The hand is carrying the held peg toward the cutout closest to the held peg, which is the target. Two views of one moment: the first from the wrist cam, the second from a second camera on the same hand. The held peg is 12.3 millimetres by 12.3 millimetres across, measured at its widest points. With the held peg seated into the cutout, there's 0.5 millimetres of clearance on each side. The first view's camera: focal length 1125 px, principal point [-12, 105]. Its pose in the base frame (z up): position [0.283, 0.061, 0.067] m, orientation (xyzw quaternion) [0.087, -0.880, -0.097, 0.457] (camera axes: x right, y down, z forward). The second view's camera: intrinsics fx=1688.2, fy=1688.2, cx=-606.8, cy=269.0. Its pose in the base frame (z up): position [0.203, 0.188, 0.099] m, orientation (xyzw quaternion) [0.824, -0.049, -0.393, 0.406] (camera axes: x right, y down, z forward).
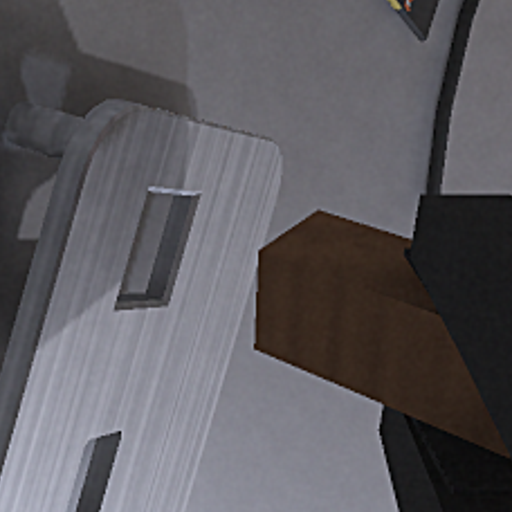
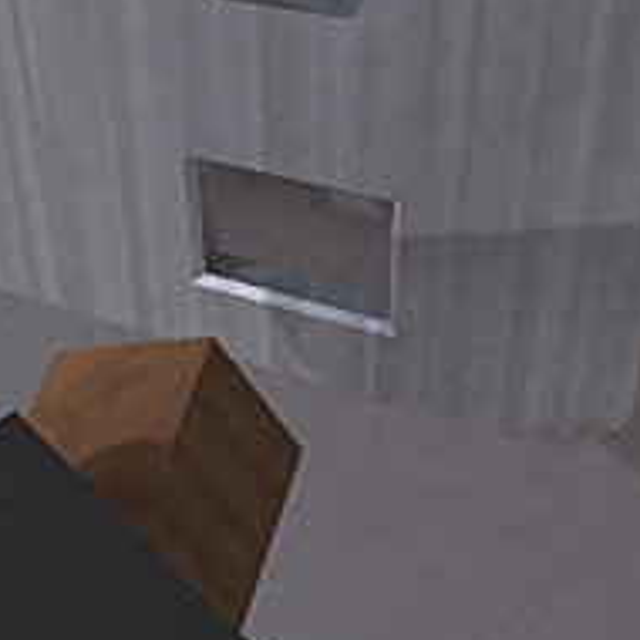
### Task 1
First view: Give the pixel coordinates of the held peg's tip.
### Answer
[286, 278]
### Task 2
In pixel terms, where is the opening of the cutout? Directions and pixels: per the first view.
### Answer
[159, 249]
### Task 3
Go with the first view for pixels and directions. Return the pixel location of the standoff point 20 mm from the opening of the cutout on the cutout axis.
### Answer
[321, 309]
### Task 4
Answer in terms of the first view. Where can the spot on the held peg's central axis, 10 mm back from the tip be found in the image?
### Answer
[370, 309]
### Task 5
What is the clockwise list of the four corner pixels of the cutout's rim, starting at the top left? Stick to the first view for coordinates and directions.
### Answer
[150, 192], [197, 197], [167, 301], [117, 304]
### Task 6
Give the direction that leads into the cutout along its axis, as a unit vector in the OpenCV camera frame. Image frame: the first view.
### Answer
[-0.79, -0.25, 0.56]
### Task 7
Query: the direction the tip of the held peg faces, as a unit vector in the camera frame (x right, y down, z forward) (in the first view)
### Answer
[-0.71, -0.22, 0.67]
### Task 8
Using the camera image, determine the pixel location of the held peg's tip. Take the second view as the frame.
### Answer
[176, 399]
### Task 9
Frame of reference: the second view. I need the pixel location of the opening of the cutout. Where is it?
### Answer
[289, 246]
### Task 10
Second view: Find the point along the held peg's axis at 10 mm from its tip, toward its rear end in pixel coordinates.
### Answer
[132, 511]
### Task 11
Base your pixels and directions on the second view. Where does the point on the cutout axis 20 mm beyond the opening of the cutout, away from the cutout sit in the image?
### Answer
[168, 449]
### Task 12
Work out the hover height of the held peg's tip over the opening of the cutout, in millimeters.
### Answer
14.8
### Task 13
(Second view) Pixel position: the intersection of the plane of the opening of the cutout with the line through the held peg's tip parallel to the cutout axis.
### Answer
[263, 253]
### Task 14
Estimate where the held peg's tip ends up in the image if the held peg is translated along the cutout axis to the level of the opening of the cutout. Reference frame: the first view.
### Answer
[169, 236]
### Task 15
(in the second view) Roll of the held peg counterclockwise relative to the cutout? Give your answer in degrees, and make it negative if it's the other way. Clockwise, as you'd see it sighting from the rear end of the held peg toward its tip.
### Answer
25.8
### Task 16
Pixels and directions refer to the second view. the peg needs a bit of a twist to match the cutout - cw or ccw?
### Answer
cw
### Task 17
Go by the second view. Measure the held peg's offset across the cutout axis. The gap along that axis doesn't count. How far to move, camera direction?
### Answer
2.1 mm toward the camera.
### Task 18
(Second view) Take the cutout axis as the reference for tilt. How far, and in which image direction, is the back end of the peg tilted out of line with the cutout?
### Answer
7.4° to the right
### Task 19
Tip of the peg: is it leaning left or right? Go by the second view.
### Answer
Left.
